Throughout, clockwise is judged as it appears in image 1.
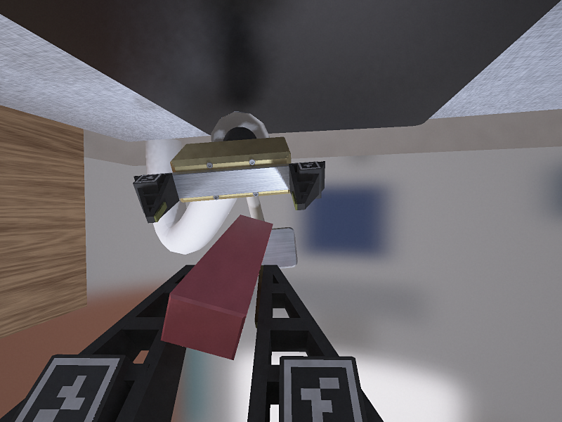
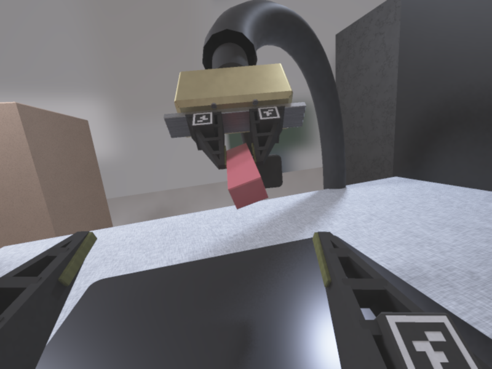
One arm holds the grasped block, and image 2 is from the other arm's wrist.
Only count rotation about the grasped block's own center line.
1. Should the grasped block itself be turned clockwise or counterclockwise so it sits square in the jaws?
Counterclockwise
